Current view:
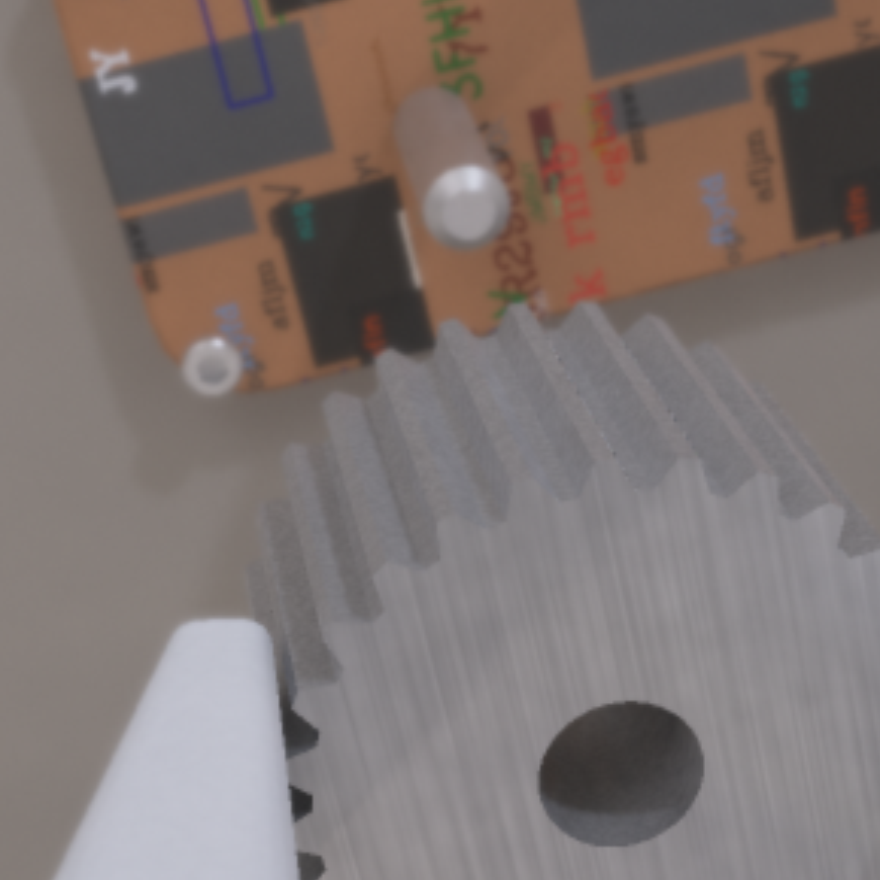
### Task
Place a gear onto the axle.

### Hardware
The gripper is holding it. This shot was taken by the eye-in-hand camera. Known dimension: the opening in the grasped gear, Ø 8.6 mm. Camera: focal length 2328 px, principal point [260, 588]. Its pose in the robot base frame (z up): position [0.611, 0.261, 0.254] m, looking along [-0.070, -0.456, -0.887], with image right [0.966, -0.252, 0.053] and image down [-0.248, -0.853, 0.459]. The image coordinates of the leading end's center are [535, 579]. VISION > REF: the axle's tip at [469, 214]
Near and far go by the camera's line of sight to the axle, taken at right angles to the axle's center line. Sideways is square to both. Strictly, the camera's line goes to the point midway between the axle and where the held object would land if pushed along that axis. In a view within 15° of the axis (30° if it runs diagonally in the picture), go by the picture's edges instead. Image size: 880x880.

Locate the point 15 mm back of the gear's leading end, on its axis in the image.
[586, 697]

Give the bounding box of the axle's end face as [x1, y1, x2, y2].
[443, 189, 495, 239]

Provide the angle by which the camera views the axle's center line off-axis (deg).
20

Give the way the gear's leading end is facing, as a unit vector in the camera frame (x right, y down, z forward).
[-0.08, -0.43, 0.90]

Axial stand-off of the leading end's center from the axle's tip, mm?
90 mm

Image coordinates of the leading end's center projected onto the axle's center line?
[661, 674]

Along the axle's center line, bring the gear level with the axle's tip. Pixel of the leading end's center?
[385, 146]

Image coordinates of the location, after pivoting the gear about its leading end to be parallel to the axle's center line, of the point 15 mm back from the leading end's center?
[578, 704]

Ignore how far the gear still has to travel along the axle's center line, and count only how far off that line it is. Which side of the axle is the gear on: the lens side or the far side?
the lens side

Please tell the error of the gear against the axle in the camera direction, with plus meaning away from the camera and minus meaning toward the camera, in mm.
-9 mm

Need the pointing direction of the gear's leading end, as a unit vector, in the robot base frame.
[-0.04, -0.02, -1.00]

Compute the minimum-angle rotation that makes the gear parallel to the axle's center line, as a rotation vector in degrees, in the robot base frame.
[1, -2, 0]

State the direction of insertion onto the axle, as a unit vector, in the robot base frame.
[0.00, 0.00, -1.00]

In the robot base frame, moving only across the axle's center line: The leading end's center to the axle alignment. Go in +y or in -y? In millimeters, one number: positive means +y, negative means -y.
-9

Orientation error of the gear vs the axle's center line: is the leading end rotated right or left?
Left

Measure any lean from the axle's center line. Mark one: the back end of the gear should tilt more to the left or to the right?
left

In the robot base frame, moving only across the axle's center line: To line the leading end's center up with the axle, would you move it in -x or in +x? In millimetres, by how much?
6 mm +x
